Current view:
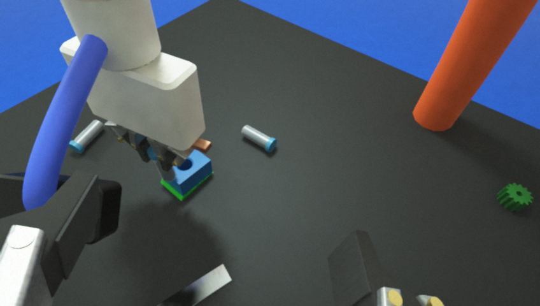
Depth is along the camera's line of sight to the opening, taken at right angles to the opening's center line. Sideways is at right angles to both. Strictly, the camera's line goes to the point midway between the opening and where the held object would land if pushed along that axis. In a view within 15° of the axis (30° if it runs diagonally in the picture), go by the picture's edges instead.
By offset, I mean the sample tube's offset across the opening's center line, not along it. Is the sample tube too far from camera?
No
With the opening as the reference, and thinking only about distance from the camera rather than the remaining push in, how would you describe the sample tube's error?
Closer to the camera than the target
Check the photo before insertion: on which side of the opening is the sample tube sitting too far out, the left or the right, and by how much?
The left, 18.3 mm
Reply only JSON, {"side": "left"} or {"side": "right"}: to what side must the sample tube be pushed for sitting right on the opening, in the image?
{"side": "right"}
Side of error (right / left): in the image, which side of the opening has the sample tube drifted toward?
Left
